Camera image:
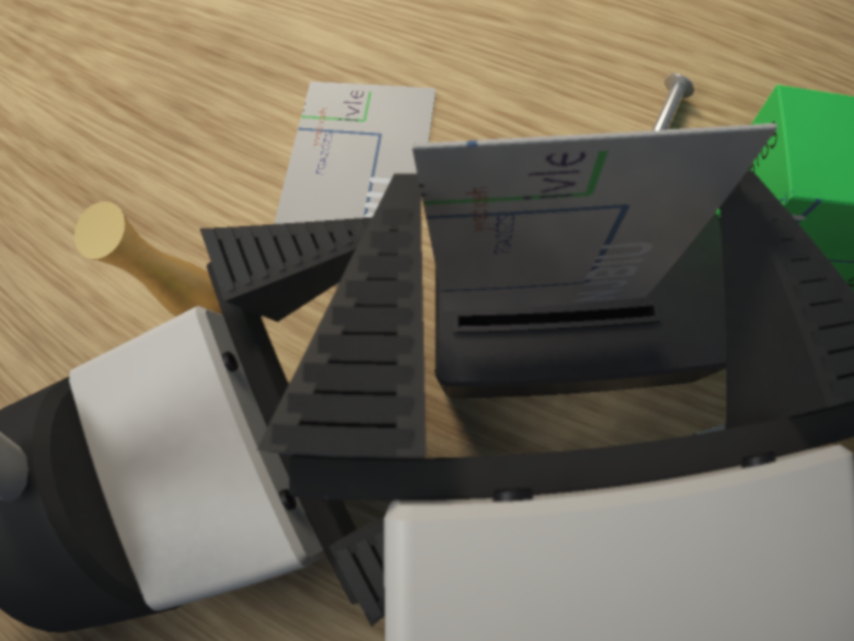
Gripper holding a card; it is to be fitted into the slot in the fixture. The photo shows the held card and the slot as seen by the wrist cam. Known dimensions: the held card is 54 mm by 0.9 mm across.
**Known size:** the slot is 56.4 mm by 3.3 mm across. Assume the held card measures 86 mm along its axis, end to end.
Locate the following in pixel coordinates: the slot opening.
[558, 317]

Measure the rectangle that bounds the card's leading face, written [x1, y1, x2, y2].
[449, 294, 640, 311]

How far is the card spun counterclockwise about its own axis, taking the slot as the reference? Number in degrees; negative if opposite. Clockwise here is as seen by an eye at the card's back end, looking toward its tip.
1

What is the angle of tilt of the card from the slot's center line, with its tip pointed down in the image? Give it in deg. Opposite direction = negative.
1

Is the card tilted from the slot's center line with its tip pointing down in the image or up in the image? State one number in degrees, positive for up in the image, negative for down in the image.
-1

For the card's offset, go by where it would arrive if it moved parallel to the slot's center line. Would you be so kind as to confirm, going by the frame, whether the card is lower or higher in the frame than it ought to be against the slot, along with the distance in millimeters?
Higher, 1.2 mm

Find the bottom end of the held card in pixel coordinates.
[546, 304]

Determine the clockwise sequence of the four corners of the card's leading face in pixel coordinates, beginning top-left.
[449, 307], [640, 294], [640, 297], [449, 311]

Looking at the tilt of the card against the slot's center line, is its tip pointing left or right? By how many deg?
0°

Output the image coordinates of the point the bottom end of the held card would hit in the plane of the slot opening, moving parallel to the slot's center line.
[542, 314]

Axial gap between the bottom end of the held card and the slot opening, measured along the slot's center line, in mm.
Unclear from nearly end-on: probably 0 to 18 mm. A side view would settle it.
